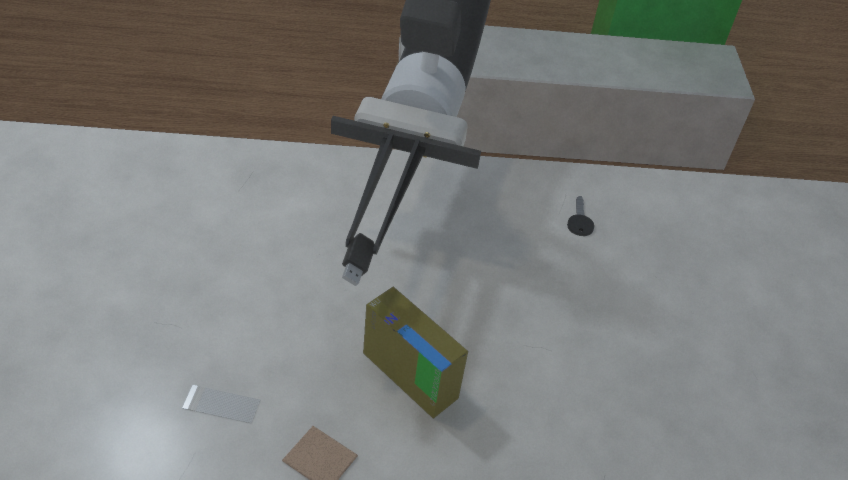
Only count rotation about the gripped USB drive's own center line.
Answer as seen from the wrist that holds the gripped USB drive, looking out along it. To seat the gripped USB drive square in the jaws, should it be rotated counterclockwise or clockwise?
clockwise
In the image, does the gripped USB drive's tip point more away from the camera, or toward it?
toward
